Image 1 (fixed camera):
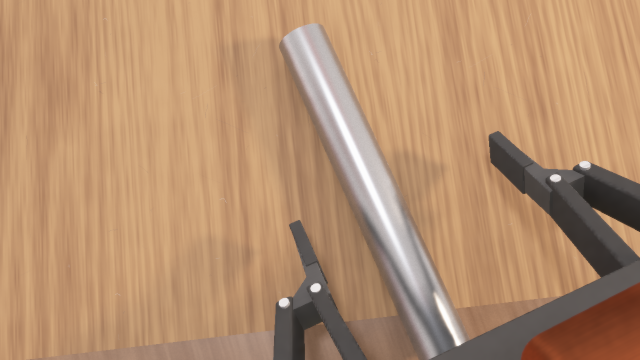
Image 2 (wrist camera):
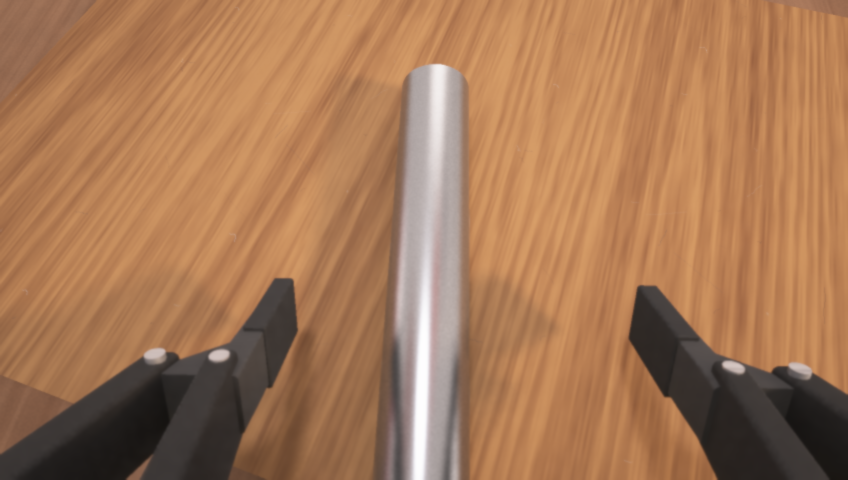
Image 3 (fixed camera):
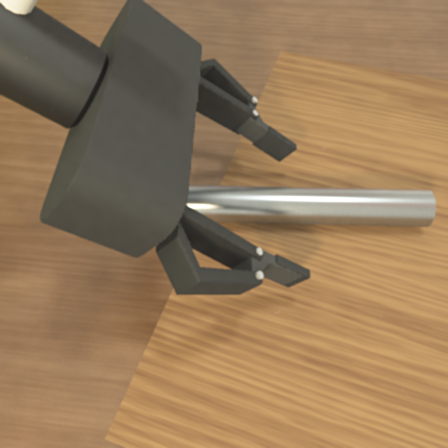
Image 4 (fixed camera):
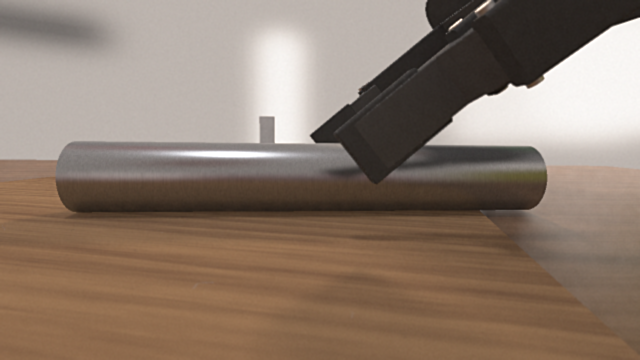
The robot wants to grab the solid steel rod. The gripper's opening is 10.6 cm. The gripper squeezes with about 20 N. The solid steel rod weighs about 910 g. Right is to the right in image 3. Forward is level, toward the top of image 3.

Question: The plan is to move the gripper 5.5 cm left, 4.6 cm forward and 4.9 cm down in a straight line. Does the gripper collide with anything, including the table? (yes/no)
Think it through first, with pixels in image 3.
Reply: Path of the gripper's tip: (292, 209) to (218, 201)
Height above the table: 2.4 cm to -2.4 cm
After 3.1 cm, a finger hits the table at (252, 158).
Answer: yes
